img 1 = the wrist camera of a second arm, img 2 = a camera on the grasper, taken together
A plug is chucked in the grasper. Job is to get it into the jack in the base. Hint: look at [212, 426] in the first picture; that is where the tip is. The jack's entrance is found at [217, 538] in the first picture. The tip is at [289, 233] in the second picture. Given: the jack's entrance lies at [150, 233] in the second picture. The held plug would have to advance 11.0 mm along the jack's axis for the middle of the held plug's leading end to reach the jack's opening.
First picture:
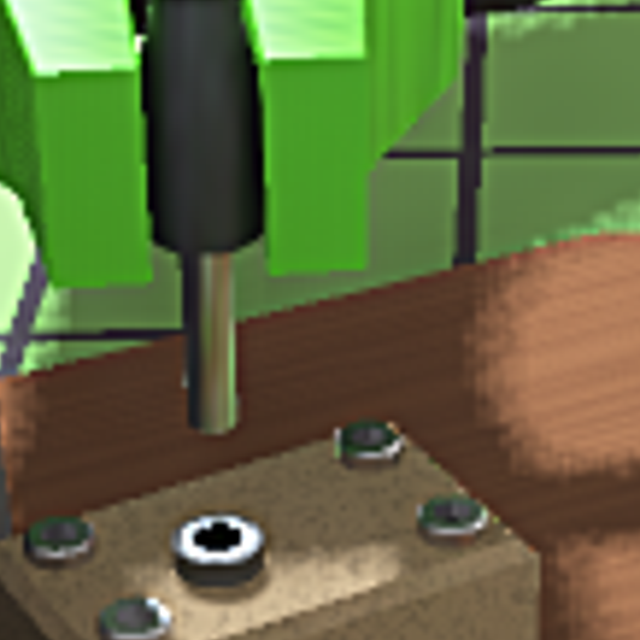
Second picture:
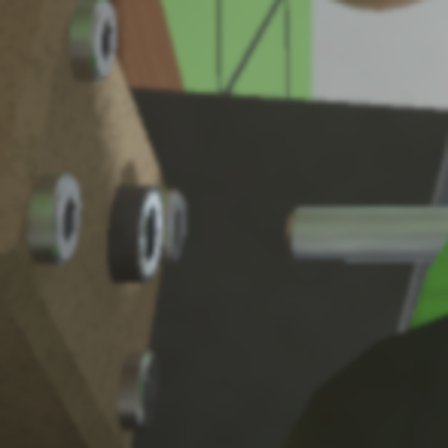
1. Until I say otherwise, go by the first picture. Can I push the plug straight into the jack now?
Yes. It's lined up and straight, so slide it straight in.
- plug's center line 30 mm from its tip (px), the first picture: [197, 86]
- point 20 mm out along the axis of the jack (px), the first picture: [208, 329]
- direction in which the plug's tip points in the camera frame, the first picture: [-0.01, 0.79, 0.61]
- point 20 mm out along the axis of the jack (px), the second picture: [404, 233]
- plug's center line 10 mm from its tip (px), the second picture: [416, 233]
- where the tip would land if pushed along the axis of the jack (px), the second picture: [150, 233]
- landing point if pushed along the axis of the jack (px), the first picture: [217, 538]
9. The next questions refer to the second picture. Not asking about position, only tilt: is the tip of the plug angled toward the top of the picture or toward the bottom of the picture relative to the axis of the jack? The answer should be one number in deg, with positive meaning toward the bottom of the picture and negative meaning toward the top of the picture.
0
